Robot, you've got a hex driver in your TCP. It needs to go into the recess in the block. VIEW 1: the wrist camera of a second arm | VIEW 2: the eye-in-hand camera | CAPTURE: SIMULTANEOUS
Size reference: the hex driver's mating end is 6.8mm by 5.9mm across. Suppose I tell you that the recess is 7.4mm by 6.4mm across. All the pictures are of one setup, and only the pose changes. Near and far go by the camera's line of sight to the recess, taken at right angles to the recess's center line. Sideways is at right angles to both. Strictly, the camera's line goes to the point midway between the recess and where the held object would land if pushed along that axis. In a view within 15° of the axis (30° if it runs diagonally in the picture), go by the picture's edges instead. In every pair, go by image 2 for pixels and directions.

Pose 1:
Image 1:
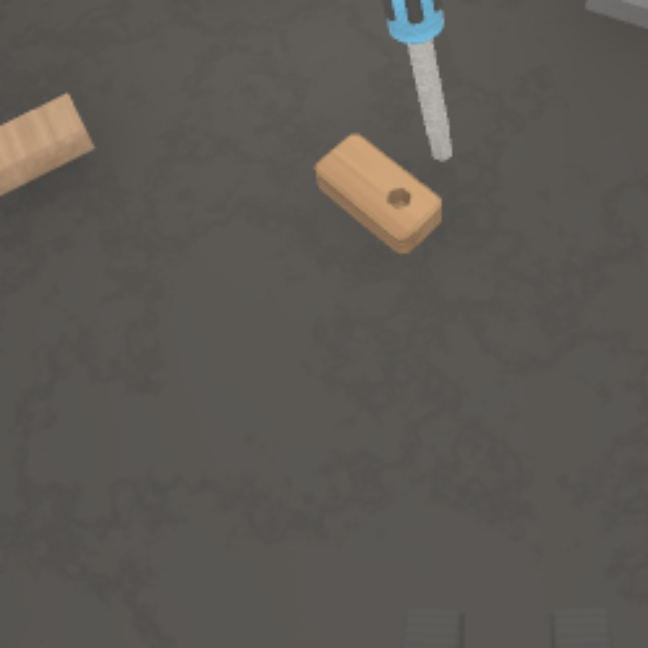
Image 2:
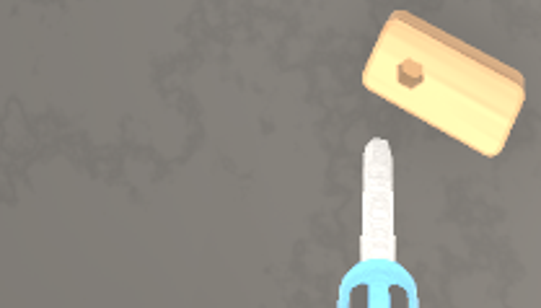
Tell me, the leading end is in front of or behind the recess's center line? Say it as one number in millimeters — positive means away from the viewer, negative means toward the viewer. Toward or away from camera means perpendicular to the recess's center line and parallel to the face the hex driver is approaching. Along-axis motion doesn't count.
19.9
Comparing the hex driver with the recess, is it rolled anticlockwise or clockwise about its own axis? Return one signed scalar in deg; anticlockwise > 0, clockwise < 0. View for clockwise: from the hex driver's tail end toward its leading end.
15
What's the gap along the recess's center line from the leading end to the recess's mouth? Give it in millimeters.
0.7 mm

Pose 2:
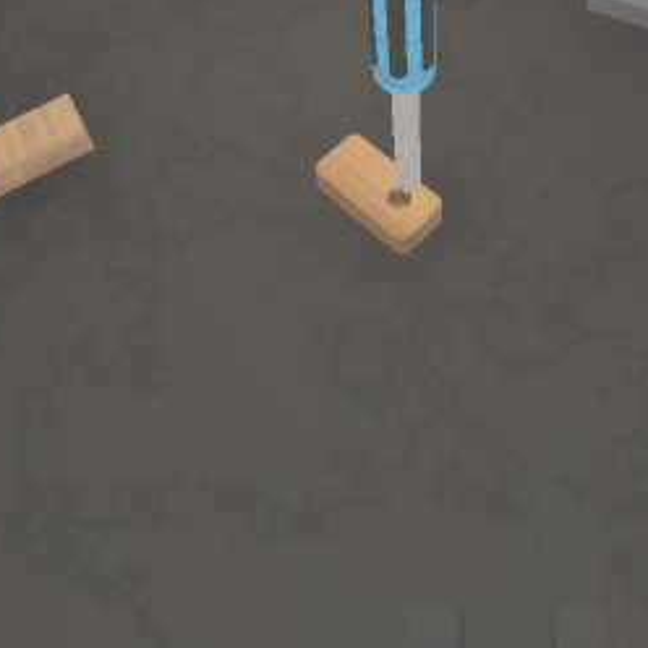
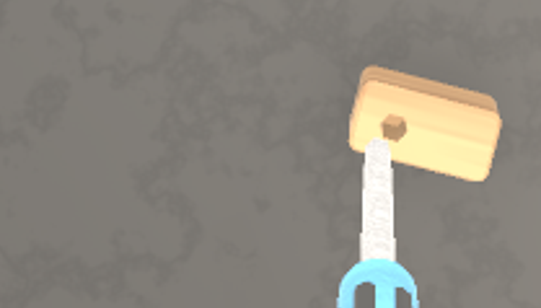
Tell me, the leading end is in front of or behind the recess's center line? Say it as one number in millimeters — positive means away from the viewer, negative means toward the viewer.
-1.0
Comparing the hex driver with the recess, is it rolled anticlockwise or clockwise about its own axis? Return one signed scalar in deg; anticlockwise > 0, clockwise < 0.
-3
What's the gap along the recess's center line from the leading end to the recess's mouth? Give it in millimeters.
12.2 mm

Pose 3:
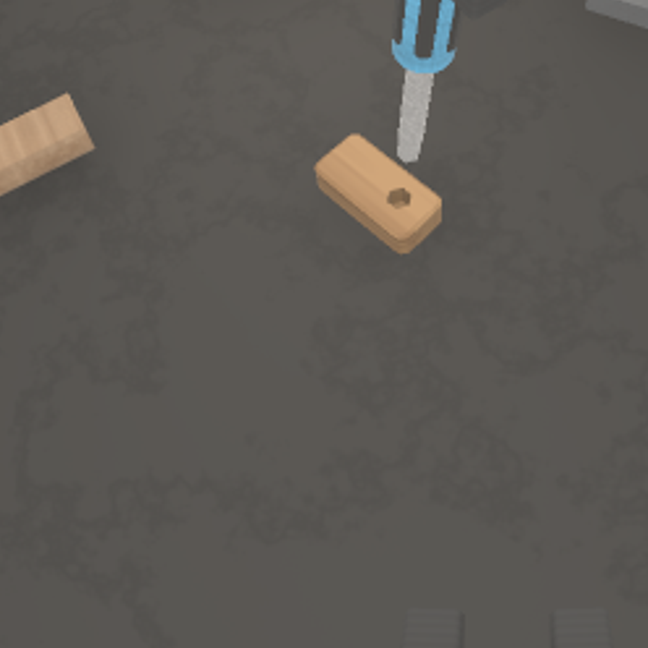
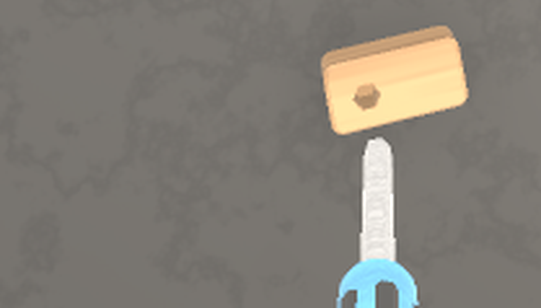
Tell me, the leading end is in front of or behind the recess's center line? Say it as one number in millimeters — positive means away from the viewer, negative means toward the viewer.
4.3
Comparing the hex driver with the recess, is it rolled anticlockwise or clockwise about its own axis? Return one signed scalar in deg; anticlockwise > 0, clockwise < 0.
-1
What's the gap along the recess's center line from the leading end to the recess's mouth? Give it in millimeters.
19.3 mm
